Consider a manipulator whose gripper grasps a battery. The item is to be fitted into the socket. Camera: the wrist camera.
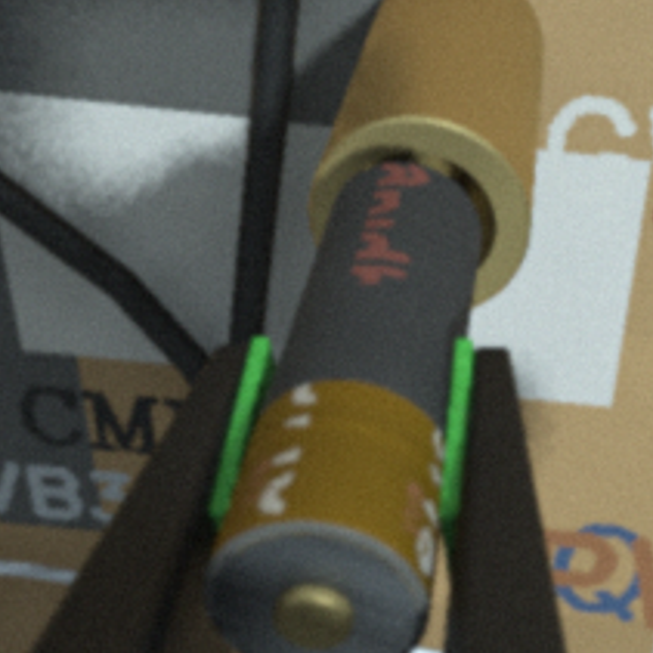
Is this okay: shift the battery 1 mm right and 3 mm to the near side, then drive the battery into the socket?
Not yet. That move goes the wrong way. Move the battery 1 mm right and 3 mm to the far side. Then push it straight in.
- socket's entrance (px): (419, 224)
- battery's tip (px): (406, 230)
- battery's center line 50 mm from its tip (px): (315, 610)
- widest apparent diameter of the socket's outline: 155 px
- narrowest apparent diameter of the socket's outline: 135 px
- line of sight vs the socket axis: 29°
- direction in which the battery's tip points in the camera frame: [0.01, -0.62, 0.78]
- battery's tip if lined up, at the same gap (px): (411, 260)
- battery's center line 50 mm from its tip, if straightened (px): (315, 610)
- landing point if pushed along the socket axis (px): (414, 194)
